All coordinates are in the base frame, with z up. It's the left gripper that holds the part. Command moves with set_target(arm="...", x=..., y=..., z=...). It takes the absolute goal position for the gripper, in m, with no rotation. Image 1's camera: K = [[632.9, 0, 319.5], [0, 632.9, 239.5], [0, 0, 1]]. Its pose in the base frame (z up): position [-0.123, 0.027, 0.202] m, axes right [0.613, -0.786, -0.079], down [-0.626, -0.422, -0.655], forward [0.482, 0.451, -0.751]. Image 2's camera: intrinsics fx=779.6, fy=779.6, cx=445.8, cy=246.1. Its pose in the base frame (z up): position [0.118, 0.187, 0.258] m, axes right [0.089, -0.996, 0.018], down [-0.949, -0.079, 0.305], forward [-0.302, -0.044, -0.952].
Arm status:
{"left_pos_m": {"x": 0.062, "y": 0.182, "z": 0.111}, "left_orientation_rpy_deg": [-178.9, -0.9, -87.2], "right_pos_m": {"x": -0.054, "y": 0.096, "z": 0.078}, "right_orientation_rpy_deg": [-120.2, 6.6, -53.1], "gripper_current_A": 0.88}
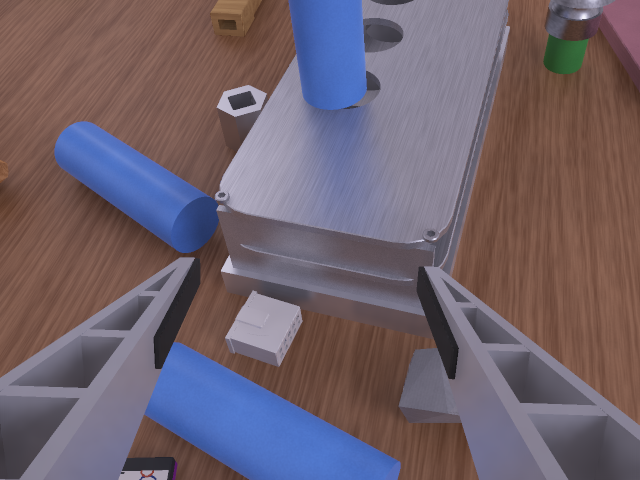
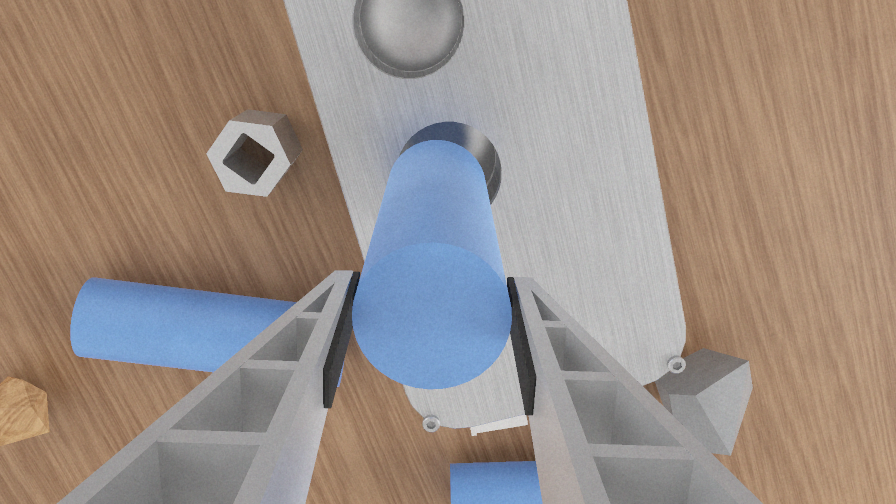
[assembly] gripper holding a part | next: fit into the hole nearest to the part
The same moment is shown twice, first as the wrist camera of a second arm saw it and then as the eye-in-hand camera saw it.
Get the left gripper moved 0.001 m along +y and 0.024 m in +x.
set_target(arm="left", x=0.086, y=0.183, z=0.111)

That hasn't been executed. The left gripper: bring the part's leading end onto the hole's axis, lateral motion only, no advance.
set_target(arm="left", x=0.066, y=0.179, z=0.111)
